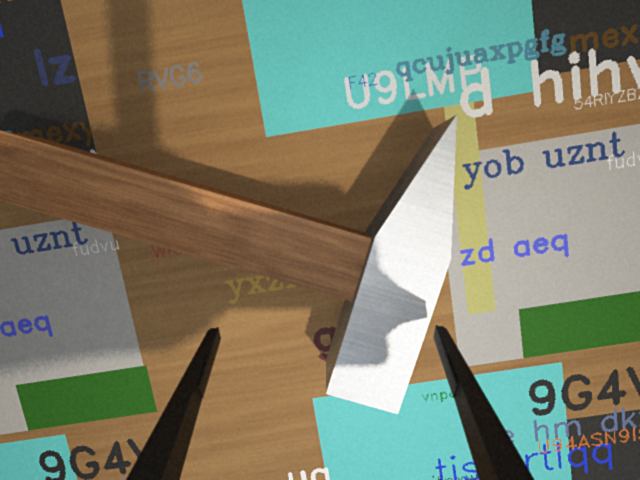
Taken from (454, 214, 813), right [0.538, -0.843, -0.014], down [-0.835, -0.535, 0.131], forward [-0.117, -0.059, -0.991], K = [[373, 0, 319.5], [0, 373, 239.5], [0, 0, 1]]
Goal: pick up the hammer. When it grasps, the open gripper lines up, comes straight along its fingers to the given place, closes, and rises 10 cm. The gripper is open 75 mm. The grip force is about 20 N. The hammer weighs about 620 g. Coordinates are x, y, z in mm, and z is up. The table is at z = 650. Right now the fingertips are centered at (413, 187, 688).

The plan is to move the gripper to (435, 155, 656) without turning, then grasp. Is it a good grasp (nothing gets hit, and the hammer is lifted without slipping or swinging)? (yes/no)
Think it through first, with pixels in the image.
Open fingertips: (329, 303) and (502, 302)
Their height above the table: 6 mm
Way in: clear.
The fingers overlap it by 27 mm from their tips.
Width at the pads: 28 mm
Once gripped, the pads press on it head-on.
Weight: about 620 g
Center of mass: (374, 279)
The pads can hold that.
Answer: yes

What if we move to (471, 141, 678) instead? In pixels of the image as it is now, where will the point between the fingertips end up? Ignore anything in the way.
(518, 262)
